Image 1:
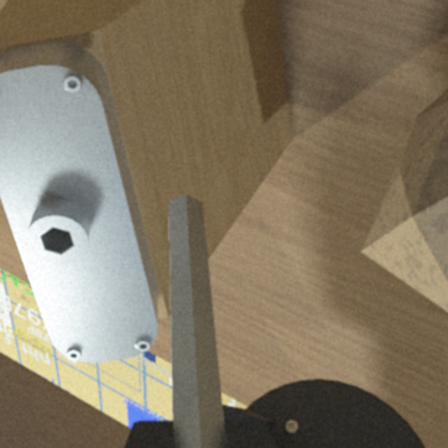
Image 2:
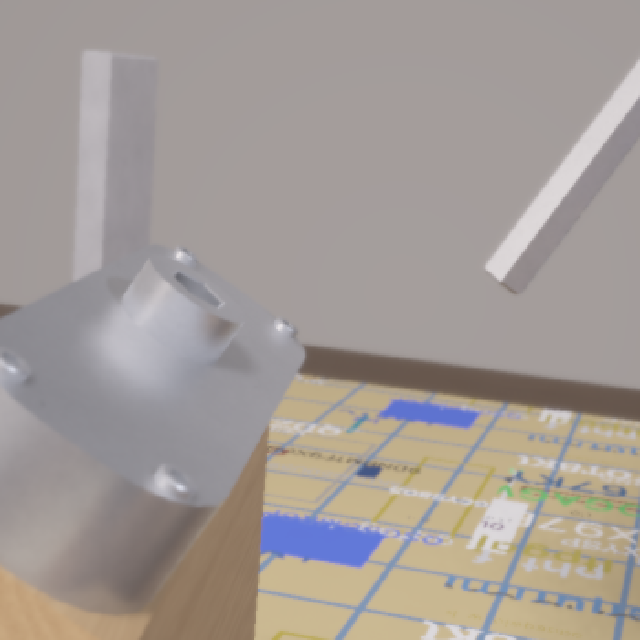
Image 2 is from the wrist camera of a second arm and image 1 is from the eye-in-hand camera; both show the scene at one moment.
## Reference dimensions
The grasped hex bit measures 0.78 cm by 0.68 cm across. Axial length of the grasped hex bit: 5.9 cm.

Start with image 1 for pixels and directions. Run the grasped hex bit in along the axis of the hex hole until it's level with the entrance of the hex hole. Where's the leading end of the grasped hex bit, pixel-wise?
(182, 149)
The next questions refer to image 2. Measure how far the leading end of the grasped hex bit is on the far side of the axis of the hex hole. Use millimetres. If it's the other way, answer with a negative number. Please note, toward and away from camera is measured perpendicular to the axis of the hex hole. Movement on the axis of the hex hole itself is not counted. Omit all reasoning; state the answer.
22
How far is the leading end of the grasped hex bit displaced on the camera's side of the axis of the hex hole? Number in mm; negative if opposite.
-22
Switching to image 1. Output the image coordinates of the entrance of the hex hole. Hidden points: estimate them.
(57, 241)
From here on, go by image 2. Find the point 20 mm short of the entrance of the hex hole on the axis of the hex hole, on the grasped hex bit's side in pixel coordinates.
(281, 171)
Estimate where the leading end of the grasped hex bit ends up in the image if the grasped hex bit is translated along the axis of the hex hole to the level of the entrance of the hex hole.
(412, 401)
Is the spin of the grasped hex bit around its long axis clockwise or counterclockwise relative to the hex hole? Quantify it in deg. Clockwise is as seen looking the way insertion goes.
10° clockwise
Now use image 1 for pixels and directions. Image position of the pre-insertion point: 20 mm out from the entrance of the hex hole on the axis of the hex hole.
(44, 298)
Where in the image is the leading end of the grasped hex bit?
(185, 208)
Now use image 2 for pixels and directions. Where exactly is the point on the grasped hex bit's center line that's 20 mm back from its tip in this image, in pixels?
(580, 177)
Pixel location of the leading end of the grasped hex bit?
(501, 282)
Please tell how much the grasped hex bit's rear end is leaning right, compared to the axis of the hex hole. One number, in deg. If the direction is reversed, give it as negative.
0
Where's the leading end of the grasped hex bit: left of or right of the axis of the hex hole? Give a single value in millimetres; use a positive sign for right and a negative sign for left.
35
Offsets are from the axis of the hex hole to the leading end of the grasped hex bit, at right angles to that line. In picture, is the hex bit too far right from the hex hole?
Yes
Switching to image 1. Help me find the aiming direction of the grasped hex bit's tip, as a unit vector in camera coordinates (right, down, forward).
[0.00, -0.43, 0.90]
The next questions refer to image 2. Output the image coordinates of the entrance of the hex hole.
(198, 288)
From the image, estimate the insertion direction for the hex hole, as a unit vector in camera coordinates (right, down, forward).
[-0.59, 0.80, 0.15]
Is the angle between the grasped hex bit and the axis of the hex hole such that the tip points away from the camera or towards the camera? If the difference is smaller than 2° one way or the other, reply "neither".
neither
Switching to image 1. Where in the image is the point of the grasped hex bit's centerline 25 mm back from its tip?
(190, 298)
